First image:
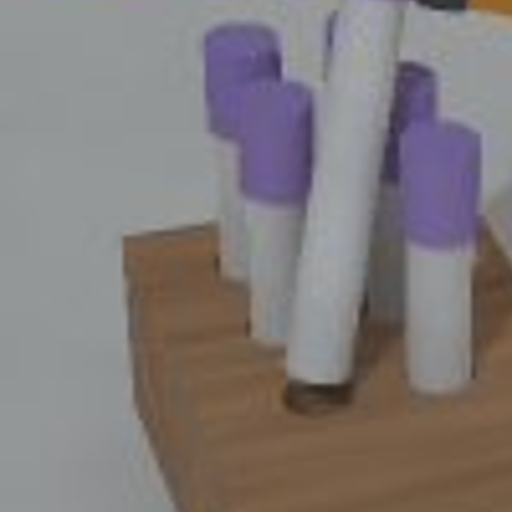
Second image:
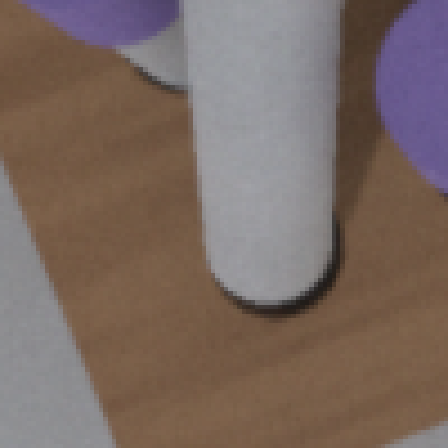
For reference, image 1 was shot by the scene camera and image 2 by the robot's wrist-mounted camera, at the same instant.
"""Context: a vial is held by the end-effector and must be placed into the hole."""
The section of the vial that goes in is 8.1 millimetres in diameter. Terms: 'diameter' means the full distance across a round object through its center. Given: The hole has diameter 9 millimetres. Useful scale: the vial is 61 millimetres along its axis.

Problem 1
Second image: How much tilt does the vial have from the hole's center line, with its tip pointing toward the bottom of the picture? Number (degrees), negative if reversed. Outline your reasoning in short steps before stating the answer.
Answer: Tip at [268, 249]
30 mm back along its center line: [262, 17]
If it were straight, that would be at [181, 213]
The difference has a component of 199.5 px toward the top of the picture
At about 19.75 px/mm, that's 199.5 / 19.75 = 10.1 mm
Its rear end leans asin(10.1 / 30) = 20° that way, so its tip points toward the bottom of the picture
So: 20
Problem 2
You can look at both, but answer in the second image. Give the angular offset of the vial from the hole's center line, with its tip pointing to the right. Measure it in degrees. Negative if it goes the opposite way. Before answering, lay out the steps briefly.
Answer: Tip at [268, 249]
30 mm back along its center line: [262, 17]
If it were straight, that would be at [181, 213]
The difference has a component of 74.8 px to the right
At about 19.3 px/mm, that's 74.8 / 19.3 = 3.9 mm
Its rear end leans asin(3.9 / 30) = 7° that way, so its tip points to the left
So: -7
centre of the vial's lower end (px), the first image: [316, 375]
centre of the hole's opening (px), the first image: [317, 394]
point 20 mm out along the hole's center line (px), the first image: [313, 260]
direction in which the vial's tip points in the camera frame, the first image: [-0.17, 0.96, 0.22]
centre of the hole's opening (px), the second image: [276, 248]
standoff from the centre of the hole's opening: 3.2 mm
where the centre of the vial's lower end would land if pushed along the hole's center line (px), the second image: [275, 252]
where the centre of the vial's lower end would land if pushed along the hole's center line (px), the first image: [316, 396]
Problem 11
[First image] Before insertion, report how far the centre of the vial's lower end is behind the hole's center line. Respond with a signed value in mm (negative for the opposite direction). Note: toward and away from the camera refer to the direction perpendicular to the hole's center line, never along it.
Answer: -0.3
